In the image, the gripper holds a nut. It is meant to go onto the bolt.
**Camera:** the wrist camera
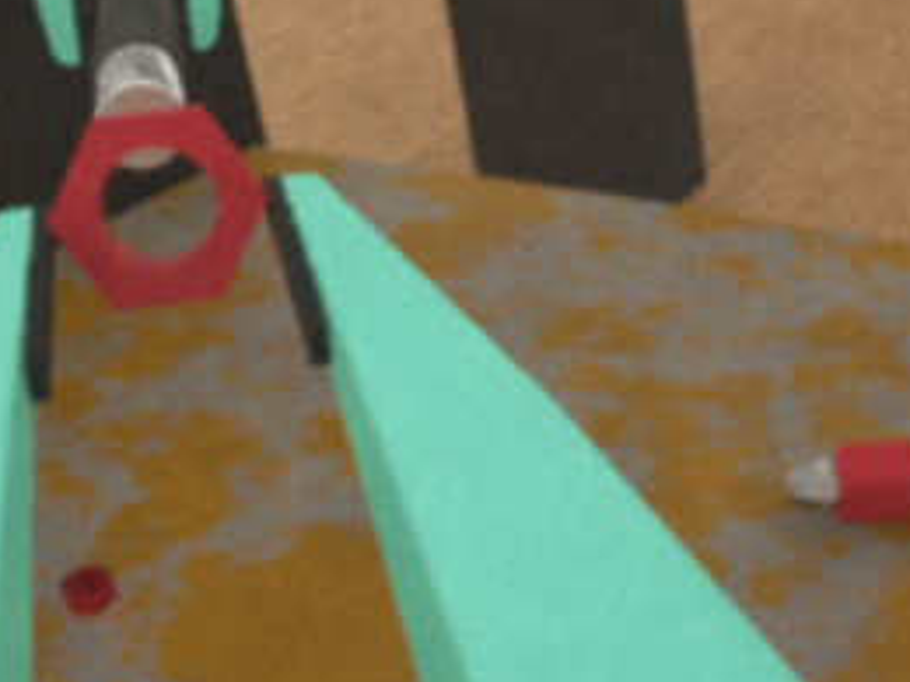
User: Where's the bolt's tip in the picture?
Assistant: (141, 125)
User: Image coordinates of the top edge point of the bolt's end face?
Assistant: (140, 81)
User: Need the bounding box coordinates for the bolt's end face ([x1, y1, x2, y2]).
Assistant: [95, 81, 187, 169]
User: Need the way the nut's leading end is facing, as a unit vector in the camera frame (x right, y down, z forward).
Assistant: [-0.04, -0.17, 0.99]
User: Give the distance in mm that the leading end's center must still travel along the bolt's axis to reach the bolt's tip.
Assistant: Hard to tell when looking along the axis: roughly 13 to 31 mm. A side view would help.
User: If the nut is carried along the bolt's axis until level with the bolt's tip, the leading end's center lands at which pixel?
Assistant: (154, 132)
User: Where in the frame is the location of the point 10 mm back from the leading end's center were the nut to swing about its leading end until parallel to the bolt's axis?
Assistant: (162, 231)
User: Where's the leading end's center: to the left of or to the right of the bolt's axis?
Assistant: Right
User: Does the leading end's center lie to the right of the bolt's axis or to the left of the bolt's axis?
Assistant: Right
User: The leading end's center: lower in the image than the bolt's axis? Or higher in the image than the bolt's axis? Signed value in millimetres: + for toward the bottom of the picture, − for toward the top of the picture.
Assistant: 1
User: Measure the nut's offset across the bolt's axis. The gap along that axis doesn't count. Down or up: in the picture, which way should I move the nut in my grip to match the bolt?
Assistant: up
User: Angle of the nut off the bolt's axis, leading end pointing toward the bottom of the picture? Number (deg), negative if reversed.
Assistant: 12
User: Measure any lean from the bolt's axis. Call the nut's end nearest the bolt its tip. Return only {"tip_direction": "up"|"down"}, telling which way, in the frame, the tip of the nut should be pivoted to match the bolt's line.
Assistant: {"tip_direction": "up"}
